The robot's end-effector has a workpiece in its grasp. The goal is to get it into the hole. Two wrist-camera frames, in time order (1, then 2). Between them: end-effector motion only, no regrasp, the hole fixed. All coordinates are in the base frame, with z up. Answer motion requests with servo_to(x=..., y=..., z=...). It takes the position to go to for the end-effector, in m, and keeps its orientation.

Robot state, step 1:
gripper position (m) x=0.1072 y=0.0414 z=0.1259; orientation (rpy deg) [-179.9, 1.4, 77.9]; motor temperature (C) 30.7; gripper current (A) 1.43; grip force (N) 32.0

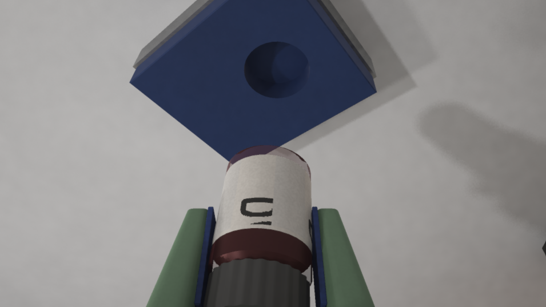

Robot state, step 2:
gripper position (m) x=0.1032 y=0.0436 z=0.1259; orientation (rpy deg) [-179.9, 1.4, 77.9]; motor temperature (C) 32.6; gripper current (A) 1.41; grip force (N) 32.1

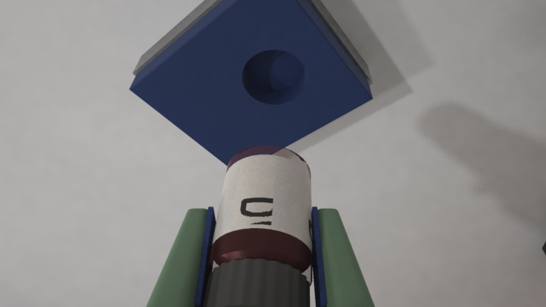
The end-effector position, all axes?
x=0.1032 y=0.0436 z=0.1259
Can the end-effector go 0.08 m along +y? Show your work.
Now at x=0.1032 y=0.0436 z=0.1259
Move by x=0.0000 y=0.0800 z=0.0000
x: 0.1032 + 0.0000 = 0.1032
y: 0.0436 + 0.0800 = 0.1236
z: 0.1259 + 0.0000 = 0.1259
So: servo_to(x=0.1032, y=0.1236, z=0.1259)
